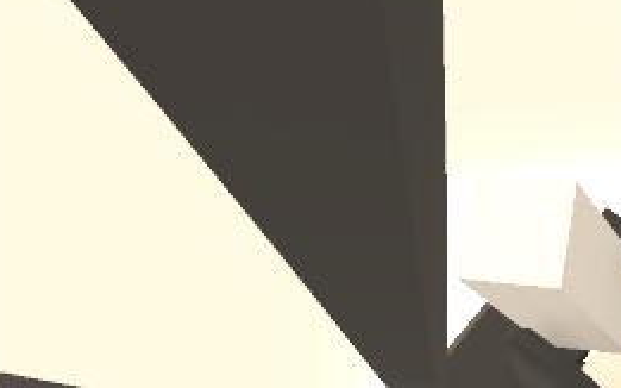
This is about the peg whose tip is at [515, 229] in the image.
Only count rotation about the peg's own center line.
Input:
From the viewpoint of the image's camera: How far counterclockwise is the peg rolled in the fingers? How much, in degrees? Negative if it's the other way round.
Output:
30
